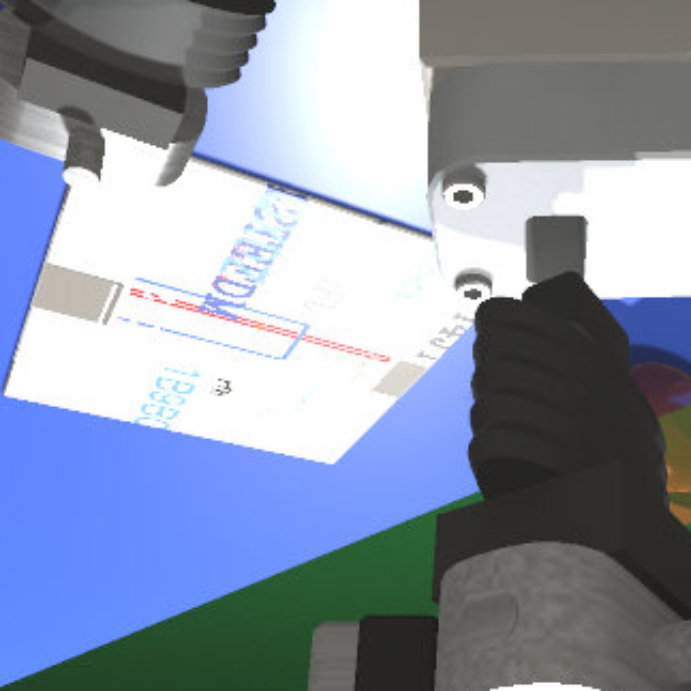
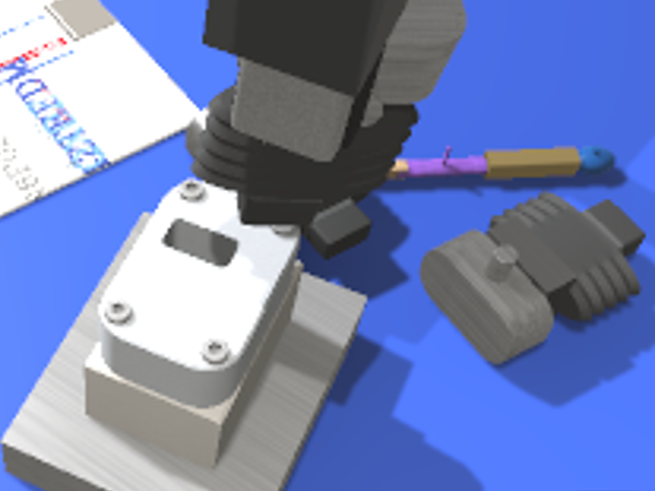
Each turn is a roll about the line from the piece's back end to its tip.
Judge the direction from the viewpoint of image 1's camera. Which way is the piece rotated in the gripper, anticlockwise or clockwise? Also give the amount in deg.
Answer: 30.6 degrees anticlockwise
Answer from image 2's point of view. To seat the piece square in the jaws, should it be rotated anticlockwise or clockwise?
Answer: Clockwise
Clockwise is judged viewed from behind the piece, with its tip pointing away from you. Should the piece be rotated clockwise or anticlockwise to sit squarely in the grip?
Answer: Clockwise
